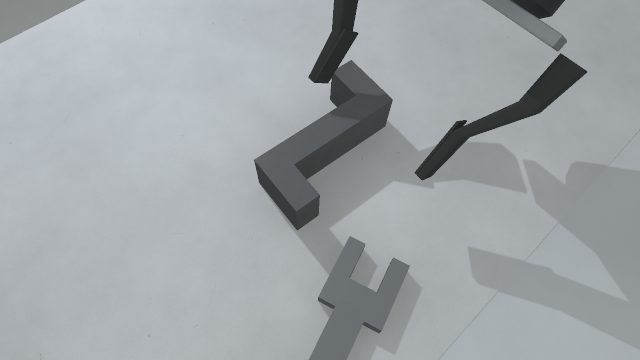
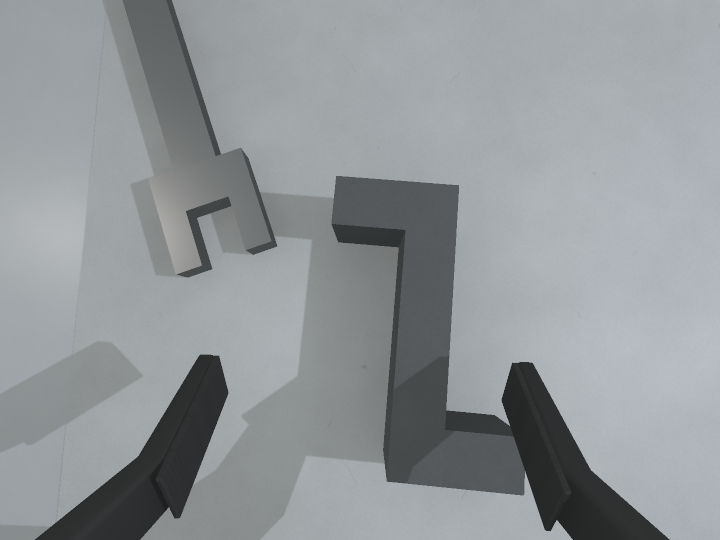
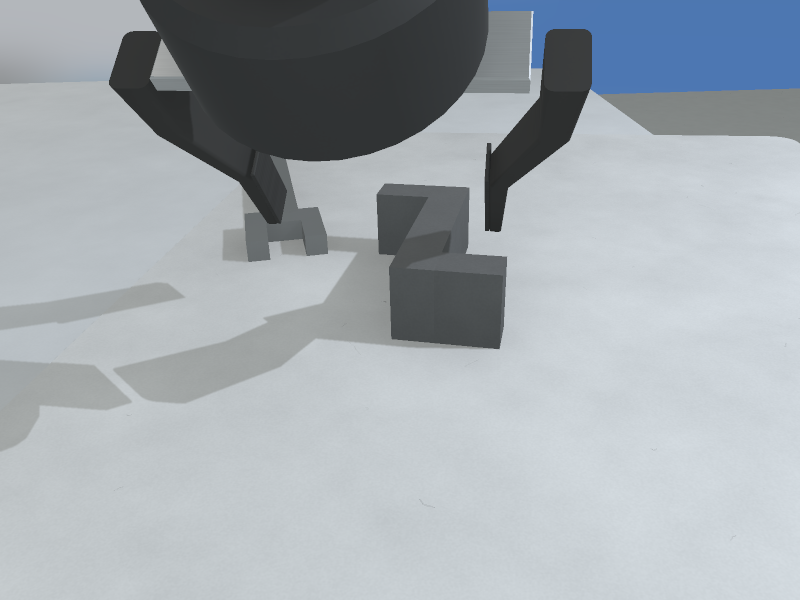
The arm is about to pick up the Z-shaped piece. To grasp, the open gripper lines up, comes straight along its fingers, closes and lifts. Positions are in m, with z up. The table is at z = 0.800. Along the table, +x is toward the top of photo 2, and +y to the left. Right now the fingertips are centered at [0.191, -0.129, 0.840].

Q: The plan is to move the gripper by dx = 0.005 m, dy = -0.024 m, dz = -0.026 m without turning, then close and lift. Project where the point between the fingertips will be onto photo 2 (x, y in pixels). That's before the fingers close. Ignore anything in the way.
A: [434, 351]

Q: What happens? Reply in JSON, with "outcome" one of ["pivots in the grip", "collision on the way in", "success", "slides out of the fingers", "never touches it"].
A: {"outcome": "success"}
